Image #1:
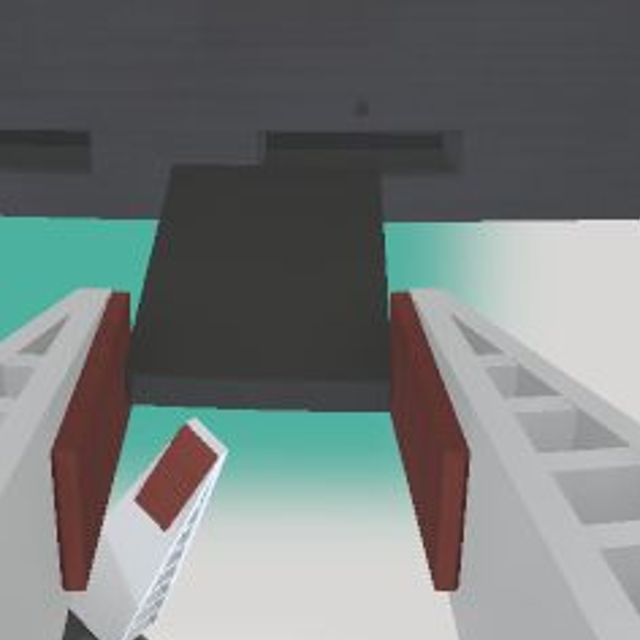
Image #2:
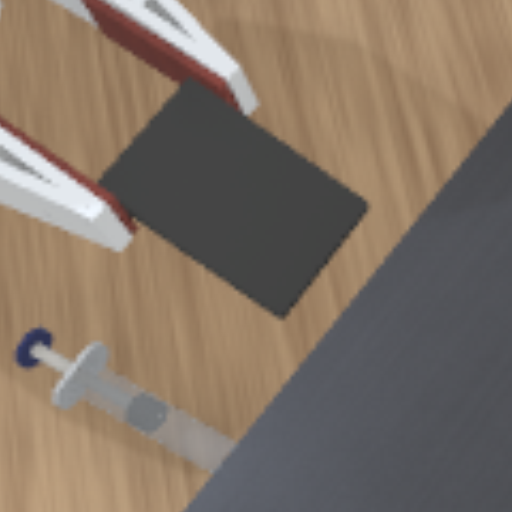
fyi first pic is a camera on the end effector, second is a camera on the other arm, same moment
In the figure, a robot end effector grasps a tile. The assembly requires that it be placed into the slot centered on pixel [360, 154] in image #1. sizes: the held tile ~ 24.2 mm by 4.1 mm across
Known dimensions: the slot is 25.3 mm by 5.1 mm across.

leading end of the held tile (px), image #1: (276, 179)
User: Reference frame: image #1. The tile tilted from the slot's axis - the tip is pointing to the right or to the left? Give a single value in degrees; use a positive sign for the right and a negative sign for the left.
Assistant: 1
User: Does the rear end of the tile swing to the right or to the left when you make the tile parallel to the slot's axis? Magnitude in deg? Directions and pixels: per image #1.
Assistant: right, 1 degree
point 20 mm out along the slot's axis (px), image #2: (328, 193)
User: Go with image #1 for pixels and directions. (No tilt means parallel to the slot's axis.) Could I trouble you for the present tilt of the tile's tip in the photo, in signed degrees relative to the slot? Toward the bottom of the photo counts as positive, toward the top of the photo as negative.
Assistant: -18°
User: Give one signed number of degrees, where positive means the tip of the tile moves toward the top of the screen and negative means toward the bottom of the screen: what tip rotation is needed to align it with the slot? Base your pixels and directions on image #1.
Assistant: -18
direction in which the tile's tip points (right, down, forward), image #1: [0.06, -0.44, 0.90]
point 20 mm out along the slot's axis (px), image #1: (370, 193)
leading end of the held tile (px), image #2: (326, 261)
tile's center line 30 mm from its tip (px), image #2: (177, 157)
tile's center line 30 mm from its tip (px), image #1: (261, 347)
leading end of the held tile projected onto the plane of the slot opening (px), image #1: (278, 157)
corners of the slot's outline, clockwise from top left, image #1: (261, 133), (459, 134), (457, 173), (261, 173)
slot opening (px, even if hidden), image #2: (421, 249)
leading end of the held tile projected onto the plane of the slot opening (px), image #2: (382, 296)
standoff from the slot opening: 11.7 mm
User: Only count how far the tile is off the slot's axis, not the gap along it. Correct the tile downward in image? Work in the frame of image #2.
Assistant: No
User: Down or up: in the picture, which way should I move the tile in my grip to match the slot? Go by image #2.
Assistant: up
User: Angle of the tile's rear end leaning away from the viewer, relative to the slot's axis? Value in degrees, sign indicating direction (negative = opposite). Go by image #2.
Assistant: -18
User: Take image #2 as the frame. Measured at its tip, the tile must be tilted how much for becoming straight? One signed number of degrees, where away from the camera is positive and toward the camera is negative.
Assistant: -18°
